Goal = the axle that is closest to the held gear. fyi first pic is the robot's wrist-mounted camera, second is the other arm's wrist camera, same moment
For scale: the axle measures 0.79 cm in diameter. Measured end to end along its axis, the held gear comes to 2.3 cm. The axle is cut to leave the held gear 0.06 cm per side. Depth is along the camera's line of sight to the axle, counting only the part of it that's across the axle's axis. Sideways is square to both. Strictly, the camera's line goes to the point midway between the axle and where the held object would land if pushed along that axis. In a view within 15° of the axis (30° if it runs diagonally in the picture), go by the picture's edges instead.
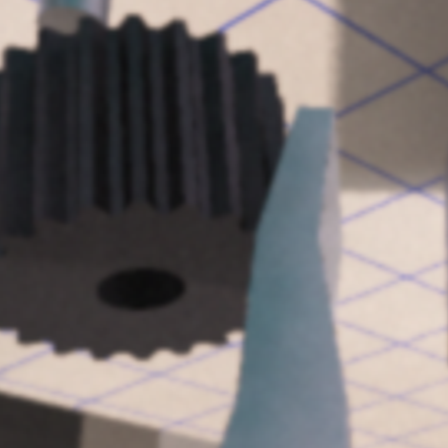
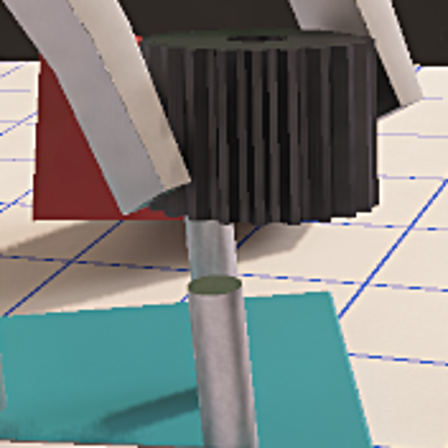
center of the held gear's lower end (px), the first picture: [135, 111]
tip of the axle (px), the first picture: [71, 27]
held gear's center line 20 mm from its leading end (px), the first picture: [140, 263]
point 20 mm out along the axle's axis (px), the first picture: [51, 179]
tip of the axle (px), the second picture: [214, 285]
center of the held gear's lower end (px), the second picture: [259, 201]
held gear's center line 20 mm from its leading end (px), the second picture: [256, 61]
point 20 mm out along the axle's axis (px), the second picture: [200, 149]
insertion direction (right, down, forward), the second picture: [0.11, 0.98, 0.13]
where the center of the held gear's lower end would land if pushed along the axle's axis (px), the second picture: [266, 274]
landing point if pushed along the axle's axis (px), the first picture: [143, 32]
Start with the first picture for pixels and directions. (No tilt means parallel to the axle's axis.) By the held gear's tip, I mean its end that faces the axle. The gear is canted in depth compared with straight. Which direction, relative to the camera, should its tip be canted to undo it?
Toward the camera
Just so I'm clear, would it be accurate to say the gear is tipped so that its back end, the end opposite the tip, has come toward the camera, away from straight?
Yes
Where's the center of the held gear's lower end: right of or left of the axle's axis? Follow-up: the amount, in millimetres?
right, 7.9 mm
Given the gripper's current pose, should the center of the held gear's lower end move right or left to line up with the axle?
left
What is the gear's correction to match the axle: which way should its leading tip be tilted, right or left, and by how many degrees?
Right, 6 degrees
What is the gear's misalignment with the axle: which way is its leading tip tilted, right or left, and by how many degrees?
Left, 6 degrees
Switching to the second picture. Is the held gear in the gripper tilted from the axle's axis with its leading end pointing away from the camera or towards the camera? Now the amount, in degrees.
towards, 8°
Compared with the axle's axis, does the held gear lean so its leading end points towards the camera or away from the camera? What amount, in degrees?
towards, 8°
